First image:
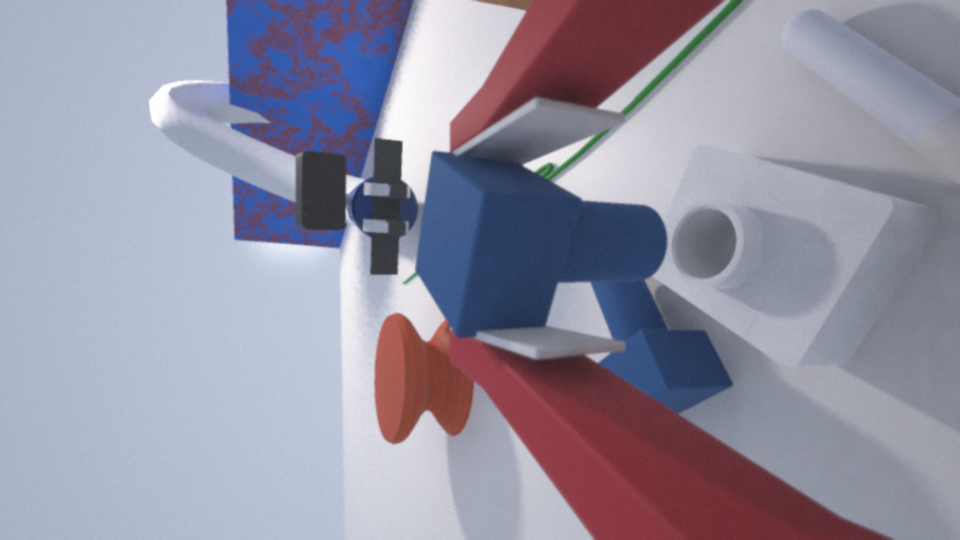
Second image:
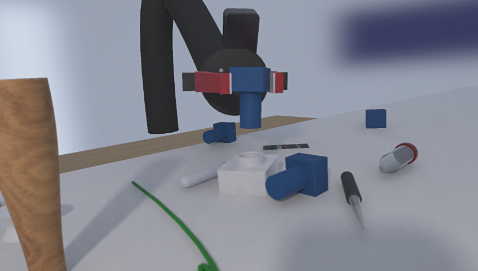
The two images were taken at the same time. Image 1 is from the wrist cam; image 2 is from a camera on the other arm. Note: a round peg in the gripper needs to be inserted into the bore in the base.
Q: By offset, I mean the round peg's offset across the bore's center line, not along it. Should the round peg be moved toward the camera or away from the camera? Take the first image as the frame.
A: away from the camera
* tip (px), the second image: (250, 127)
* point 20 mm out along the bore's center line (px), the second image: (248, 133)
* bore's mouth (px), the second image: (250, 154)
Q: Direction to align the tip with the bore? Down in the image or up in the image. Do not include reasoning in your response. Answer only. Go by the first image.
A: up
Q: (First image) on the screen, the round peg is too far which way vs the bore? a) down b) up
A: a
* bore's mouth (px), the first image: (702, 243)
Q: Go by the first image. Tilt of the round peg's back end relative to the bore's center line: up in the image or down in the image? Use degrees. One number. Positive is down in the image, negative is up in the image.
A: 4
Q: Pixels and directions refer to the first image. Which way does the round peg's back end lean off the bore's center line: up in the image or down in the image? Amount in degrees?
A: down, 4°
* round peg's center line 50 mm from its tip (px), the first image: (457, 238)
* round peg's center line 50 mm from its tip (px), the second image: (250, 71)
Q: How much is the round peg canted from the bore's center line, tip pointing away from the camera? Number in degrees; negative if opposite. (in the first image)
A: 1
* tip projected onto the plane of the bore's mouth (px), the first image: (705, 250)
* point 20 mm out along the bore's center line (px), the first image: (648, 236)
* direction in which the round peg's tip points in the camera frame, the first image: [0.90, -0.01, 0.43]
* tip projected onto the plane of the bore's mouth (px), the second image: (252, 154)
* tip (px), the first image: (637, 242)
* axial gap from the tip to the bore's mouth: 25 mm
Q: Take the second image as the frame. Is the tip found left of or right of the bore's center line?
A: right
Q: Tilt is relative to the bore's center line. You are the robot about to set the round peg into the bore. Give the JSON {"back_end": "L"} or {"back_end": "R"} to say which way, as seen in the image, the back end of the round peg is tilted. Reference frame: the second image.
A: {"back_end": "R"}
